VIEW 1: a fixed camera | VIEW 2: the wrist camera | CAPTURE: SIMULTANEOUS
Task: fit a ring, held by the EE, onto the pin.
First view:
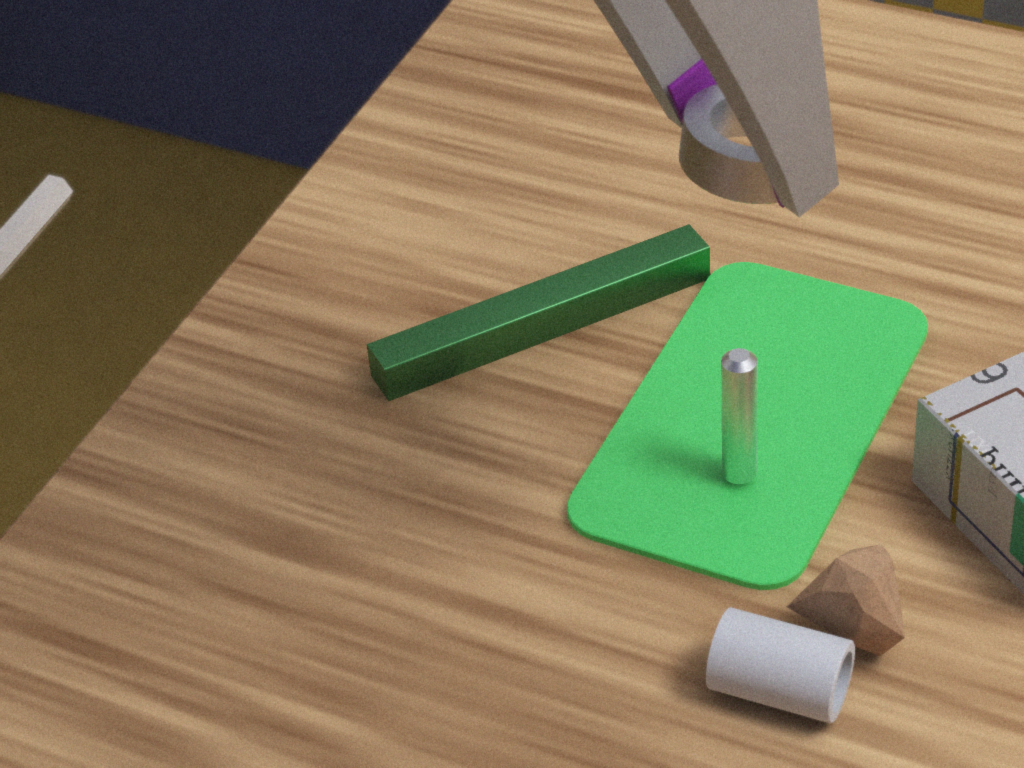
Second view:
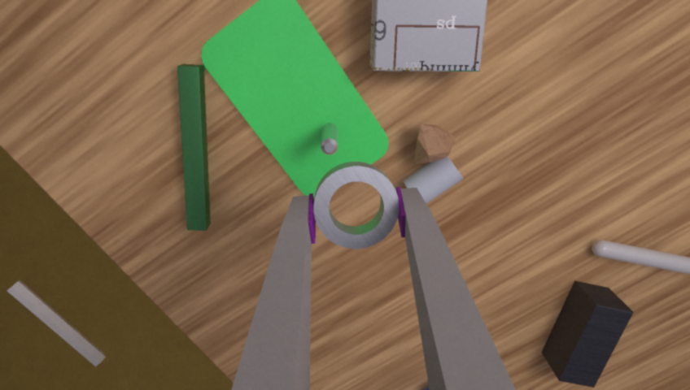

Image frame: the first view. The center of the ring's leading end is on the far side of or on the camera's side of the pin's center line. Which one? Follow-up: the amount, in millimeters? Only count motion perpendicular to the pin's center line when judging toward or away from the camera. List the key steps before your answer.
The first view: leading end at [749, 162], pin at [739, 355]
The second view: leading end at [354, 201], pin at [329, 147]
Let g be the gap along the axis, d the offset away from the first view's camera, and s the offset to the right in the first view
s ≈ 2.3 mm
In the first view it looks 39.4 mm out along the axis: 0.74 g + 0.67 d = 39.4
In the second view it looks 9.4 mm across the axis (right is positive): -0.85 d + 0.53 s = 9.4
Solving: g = 62.0 mm, d = -9.6 mm
Answer: camera's side, 9.6 mm
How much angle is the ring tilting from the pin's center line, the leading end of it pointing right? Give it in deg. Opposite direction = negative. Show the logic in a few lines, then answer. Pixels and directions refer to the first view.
Leading end at [749, 162]
10 mm back along its center line: [755, 122]
If it were straight, that would be at [749, 123]
The difference has a component of 5.9 px right
At about 4.98 px/mm, that's 5.9 / 4.98 = 1.2 mm
Its rear end leans asin(1.2 / 10) = 7° that way, so its leading end points left
Answer: -7
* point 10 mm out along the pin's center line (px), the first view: [739, 322]
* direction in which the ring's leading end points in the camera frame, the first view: [-0.06, 0.76, 0.65]
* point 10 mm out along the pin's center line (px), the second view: [329, 153]
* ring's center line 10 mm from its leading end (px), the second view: [356, 208]
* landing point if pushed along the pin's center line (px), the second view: [348, 154]
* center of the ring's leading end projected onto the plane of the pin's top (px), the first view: [749, 384]
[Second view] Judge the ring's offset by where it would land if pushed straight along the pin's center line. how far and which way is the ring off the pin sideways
9.2 mm right
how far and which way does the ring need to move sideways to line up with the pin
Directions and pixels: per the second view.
9.2 mm left
